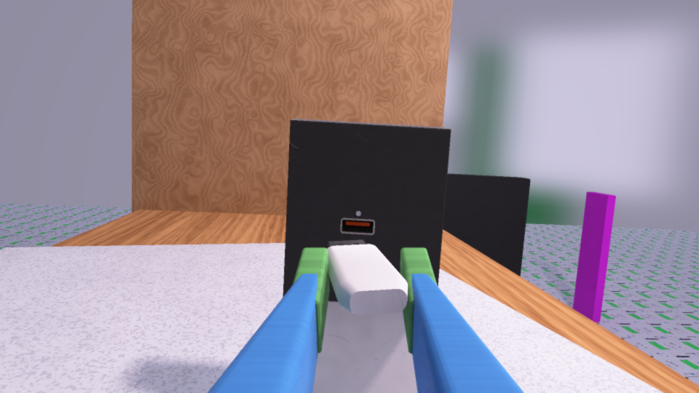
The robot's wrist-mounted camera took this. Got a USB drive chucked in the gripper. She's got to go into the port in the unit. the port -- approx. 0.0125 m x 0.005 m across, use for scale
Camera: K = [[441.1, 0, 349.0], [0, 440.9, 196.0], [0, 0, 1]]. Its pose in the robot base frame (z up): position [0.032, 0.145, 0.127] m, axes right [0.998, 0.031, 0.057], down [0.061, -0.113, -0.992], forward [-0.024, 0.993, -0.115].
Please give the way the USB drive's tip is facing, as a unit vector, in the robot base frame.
[-0.18, 0.98, 0.00]
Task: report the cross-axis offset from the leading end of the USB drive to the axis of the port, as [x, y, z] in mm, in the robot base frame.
[4.0, 0.1, 2.1]
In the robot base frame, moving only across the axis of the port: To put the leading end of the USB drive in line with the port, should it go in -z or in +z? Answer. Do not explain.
+z
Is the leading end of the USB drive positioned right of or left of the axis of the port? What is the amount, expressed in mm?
4.1 mm left
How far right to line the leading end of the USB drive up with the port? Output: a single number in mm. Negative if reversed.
4.1
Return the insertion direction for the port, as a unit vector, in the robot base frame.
[-0.01, 1.00, 0.00]
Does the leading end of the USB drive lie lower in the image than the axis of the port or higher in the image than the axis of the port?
lower
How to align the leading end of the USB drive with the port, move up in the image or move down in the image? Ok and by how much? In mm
1.9 mm up
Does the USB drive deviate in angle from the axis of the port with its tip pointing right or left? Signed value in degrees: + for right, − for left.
-10
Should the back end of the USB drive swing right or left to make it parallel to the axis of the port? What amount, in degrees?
10° left
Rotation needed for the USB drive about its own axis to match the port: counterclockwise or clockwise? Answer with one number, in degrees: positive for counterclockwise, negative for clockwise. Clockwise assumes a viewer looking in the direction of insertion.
-4
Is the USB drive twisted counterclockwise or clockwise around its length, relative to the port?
counterclockwise
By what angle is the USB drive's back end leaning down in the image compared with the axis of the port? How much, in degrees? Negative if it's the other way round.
1
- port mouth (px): (357, 226)
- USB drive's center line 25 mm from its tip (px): (358, 267)
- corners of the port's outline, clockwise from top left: (342, 219), (373, 221), (372, 233), (341, 231)
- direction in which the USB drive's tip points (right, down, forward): [-0.15, -0.13, 0.98]
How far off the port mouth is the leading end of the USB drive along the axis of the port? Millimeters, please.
Unclear from nearly end-on: probably 12 to 31 mm. A look from the side would settle it.
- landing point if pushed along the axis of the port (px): (347, 231)
